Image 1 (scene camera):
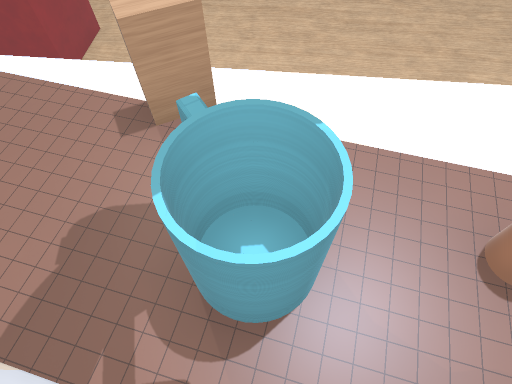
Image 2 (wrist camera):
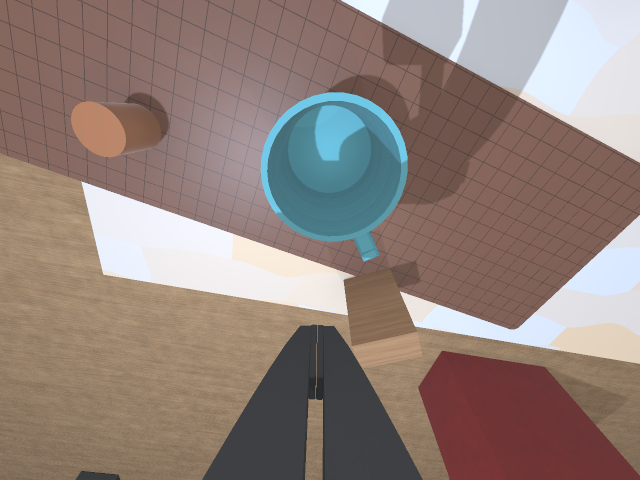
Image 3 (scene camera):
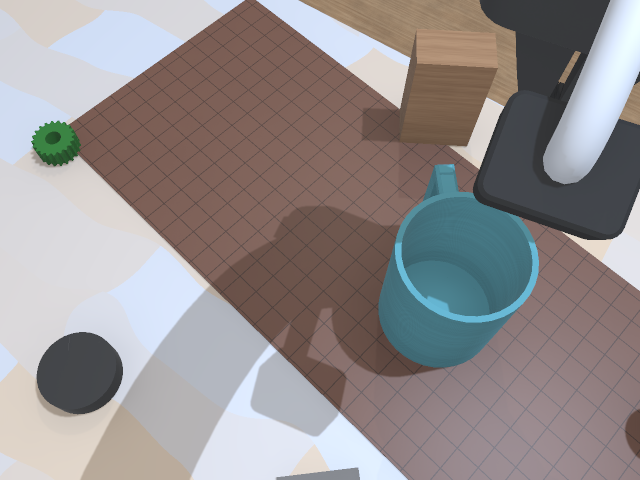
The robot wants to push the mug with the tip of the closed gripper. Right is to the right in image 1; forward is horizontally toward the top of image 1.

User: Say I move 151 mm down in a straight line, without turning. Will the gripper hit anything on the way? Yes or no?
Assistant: Yes
